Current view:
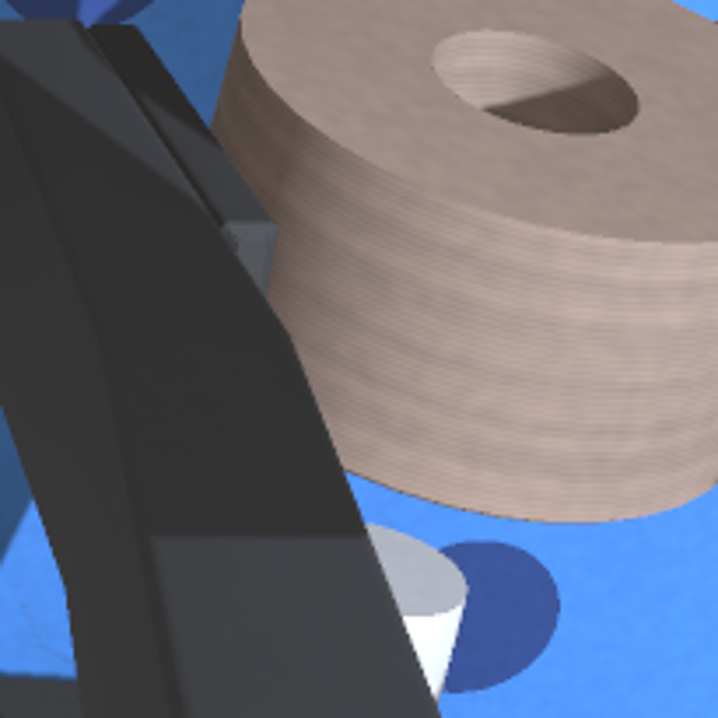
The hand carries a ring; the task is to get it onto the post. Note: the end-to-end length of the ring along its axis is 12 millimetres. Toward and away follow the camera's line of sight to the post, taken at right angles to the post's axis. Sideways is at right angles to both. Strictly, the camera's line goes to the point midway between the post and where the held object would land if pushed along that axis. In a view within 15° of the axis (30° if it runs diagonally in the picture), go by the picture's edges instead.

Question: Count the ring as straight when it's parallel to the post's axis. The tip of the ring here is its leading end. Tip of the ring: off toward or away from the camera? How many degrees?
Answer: Away, 5.3°
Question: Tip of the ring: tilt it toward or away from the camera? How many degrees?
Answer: Toward, 5.3°
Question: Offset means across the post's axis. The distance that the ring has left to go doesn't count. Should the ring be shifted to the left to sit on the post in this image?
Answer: Yes
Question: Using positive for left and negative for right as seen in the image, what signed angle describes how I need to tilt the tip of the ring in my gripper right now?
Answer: -2.8°
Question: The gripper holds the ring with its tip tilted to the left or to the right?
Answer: The tip is tilted to the left.
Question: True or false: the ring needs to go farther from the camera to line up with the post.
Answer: False
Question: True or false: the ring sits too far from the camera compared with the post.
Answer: True
